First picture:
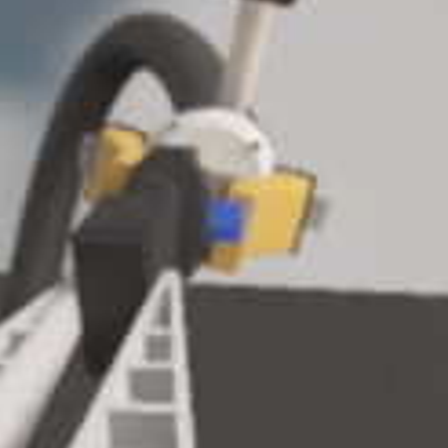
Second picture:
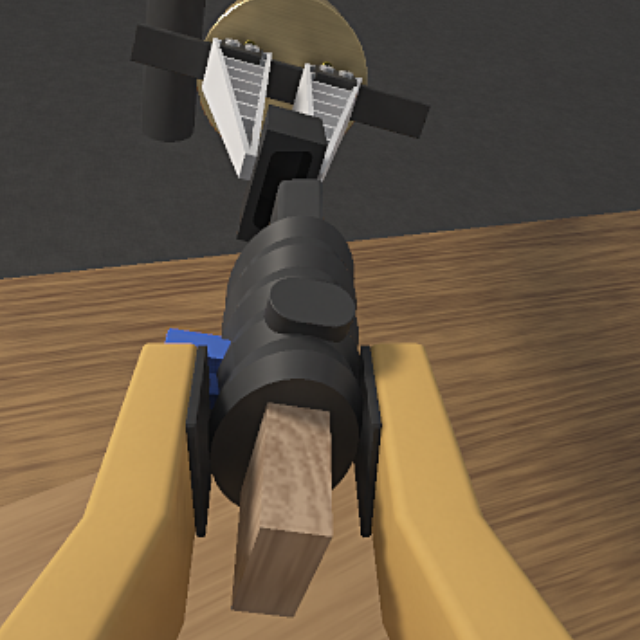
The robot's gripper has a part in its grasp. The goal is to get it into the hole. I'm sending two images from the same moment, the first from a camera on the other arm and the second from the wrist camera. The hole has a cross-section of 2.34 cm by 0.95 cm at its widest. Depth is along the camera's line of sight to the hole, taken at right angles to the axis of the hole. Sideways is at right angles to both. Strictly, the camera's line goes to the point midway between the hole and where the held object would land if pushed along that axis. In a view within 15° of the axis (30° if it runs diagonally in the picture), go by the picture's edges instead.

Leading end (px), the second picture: (291, 215)
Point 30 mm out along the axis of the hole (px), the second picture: (280, 246)
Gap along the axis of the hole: 17.6 mm
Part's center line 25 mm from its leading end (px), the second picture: (288, 303)
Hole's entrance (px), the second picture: (281, 193)
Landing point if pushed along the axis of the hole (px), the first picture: (132, 248)
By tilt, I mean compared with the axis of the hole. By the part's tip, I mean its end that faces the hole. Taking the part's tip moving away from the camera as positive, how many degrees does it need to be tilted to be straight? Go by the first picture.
16.5°
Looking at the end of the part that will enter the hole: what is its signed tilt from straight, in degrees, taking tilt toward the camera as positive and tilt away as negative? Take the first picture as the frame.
16.5°
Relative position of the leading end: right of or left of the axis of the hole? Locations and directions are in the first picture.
Left
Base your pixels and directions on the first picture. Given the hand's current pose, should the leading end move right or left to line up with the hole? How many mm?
2.7 mm right
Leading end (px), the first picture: (148, 222)
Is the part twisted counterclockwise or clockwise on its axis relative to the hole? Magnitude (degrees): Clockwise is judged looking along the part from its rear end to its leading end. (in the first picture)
4.1° counterclockwise
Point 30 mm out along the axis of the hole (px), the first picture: (165, 213)
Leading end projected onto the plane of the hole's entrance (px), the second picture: (291, 187)
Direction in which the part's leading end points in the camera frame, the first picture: [0.05, 0.05, -1.00]
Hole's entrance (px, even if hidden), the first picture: (142, 257)
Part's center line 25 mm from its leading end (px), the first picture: (162, 219)
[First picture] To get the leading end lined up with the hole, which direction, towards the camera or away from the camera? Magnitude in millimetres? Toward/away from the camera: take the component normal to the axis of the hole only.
0.8 mm away
